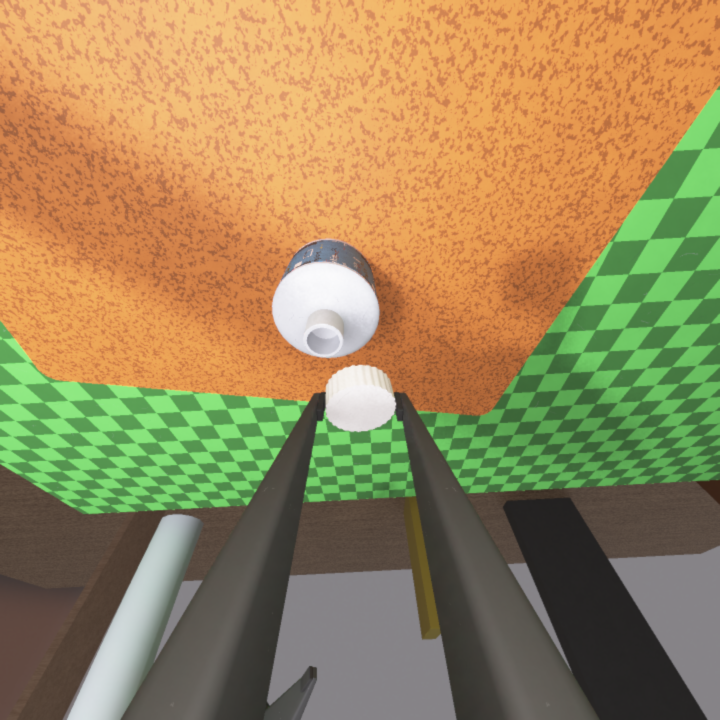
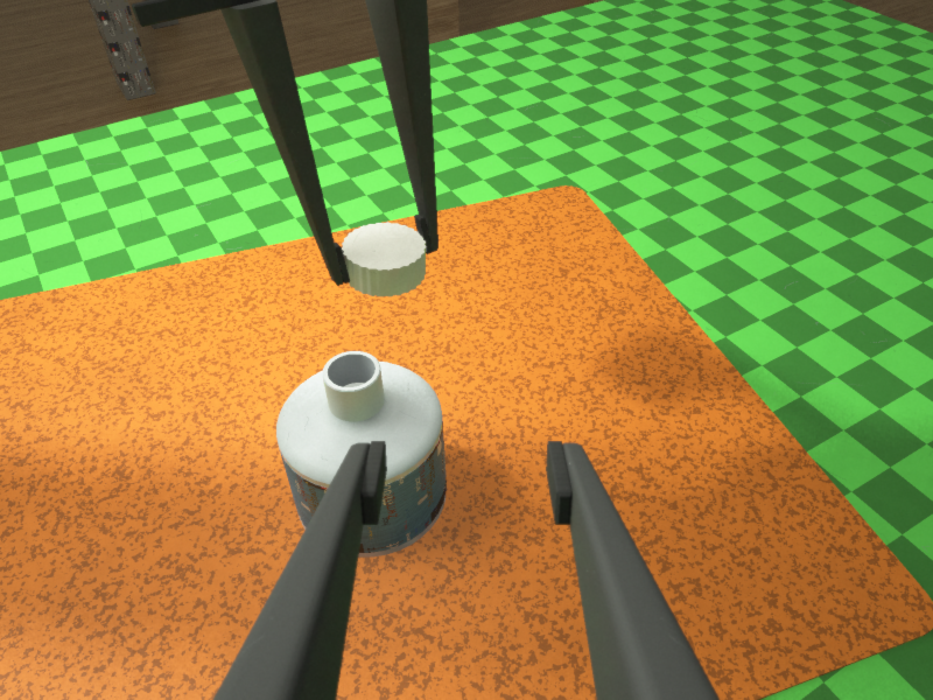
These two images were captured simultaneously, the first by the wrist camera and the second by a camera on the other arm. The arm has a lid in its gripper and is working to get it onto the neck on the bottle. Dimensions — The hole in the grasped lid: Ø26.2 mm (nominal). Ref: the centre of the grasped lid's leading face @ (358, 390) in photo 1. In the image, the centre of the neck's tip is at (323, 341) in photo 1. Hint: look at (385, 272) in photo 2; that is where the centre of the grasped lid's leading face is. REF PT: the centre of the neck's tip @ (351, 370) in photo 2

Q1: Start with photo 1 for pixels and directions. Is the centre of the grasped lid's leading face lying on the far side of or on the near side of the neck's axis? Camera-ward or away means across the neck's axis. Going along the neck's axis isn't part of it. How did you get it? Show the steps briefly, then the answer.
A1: Photo 1: leading end at (358, 390), neck at (323, 341)
Photo 2: leading end at (385, 272), neck at (351, 370)
Let g be the gap along the axis, d the offset away from photo 1's camera, and s the offset to the right in photo 1
s ≈ 20.3 mm
In photo 1 it looks 21.0 mm out along the axis: 0.58 g + 0.81 d - 0.08 s = 21.0
In photo 2 it looks 35.9 mm out along the axis: 0.72 g - 0.68 d + 0.13 s = 35.9
Solving: g = 43.3 mm, d = -3.1 mm
Answer: near side
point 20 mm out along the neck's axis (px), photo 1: (320, 362)
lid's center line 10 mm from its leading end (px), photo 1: (360, 405)
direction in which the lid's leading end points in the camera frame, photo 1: [-0.09, -0.63, 0.77]
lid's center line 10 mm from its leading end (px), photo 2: (384, 251)
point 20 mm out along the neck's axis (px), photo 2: (345, 335)
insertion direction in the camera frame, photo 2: [0.02, 0.73, 0.69]
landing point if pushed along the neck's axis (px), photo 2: (394, 352)
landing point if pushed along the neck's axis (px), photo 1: (356, 339)

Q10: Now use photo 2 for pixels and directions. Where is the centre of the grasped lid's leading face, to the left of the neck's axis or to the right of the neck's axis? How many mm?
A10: right, 19.1 mm

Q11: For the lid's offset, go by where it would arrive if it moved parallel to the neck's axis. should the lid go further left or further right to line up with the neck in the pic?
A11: further left
